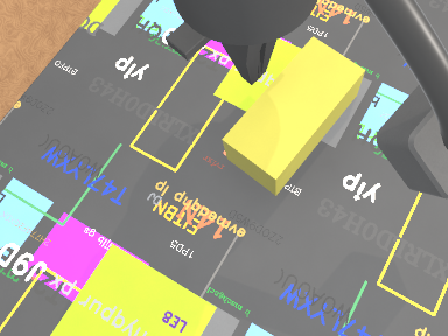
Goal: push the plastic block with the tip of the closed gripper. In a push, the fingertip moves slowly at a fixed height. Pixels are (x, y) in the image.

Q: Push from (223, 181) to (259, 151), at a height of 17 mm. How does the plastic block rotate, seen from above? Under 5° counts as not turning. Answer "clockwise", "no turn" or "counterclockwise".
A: no turn
